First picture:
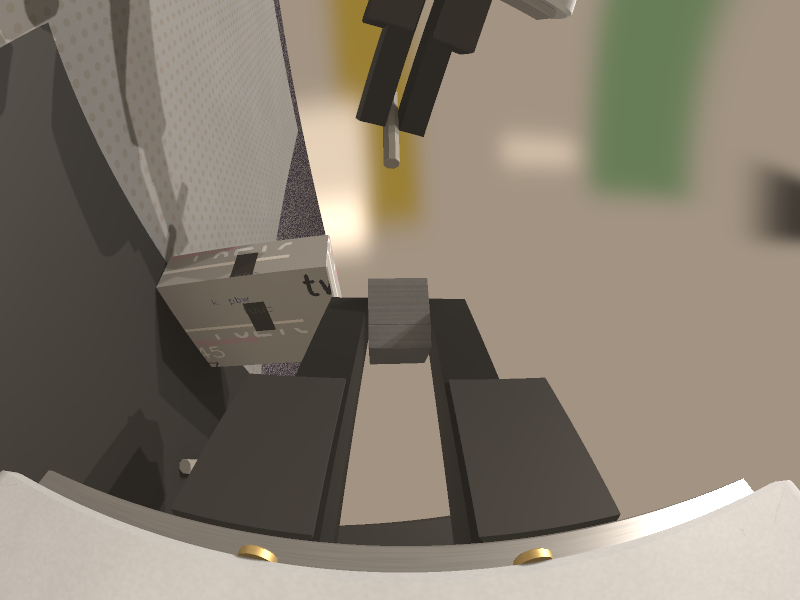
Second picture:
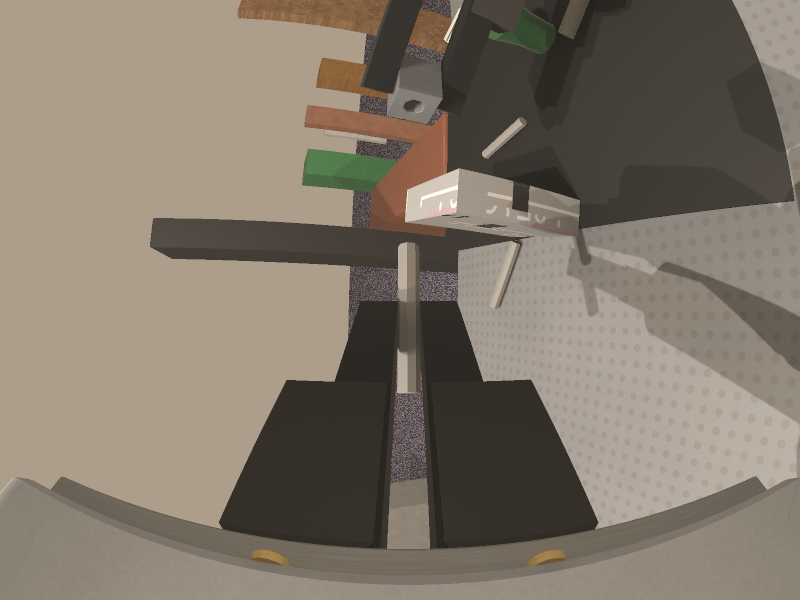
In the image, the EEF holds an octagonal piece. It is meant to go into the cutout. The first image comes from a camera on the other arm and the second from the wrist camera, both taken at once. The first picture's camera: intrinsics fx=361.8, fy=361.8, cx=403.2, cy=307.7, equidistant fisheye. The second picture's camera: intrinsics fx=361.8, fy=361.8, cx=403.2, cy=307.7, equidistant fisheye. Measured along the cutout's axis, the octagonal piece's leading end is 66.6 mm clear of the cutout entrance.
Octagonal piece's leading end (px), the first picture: [391, 164]
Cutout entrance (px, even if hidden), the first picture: [396, 291]
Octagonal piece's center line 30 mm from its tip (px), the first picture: [390, 121]
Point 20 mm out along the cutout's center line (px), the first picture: [394, 243]
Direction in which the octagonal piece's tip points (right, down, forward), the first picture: [0.03, 0.95, -0.31]
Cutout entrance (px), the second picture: [413, 106]
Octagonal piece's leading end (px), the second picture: [408, 246]
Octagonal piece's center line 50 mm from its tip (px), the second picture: [408, 382]
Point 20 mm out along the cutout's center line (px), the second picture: [413, 141]
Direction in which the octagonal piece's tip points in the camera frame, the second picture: [0.00, -0.96, 0.27]
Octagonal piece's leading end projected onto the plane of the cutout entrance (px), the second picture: [410, 111]
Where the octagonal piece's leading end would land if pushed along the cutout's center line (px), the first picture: [396, 294]

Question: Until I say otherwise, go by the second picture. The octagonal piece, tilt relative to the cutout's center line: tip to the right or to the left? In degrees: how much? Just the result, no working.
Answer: Left, 1 deg

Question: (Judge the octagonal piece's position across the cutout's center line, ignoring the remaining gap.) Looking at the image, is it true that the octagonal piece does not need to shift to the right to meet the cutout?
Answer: No

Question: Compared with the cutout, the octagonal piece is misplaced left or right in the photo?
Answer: Left

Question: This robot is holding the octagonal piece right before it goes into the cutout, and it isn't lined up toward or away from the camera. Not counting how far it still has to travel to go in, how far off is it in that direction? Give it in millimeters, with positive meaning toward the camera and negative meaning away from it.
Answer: -3.0 mm

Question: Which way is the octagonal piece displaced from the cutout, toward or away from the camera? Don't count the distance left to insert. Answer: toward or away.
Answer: away

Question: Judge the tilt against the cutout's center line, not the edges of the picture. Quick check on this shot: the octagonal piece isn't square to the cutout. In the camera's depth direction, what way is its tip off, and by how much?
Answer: Away from the camera, 5°

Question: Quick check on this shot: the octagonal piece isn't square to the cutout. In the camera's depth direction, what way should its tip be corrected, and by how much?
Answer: Toward the camera, 5°
